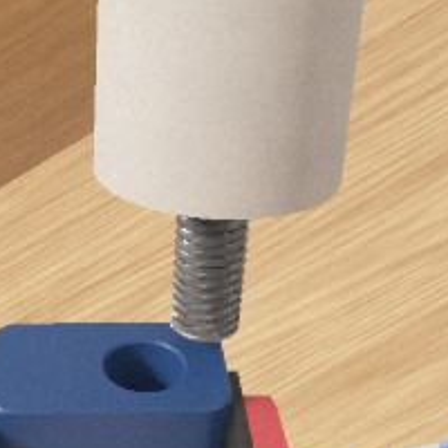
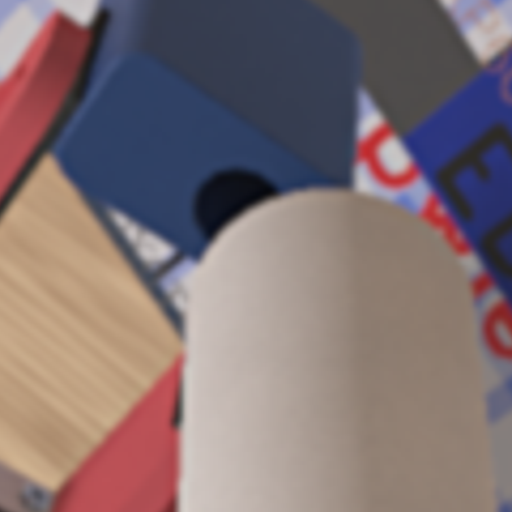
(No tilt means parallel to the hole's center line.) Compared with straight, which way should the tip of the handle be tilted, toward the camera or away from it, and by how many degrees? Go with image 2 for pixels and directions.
Toward the camera, 5.2°
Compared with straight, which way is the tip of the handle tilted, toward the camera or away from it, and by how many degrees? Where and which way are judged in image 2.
Away from the camera, 5.2°
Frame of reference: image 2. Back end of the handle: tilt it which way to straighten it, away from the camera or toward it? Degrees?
Away from the camera, 5.2°
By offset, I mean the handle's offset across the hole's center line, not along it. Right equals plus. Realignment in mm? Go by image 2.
-11 mm
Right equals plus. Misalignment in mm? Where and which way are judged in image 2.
11 mm
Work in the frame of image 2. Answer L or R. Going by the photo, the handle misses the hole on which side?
R
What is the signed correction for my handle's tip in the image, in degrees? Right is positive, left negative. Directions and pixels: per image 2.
2.6°
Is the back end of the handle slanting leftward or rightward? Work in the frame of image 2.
It slants rightward.
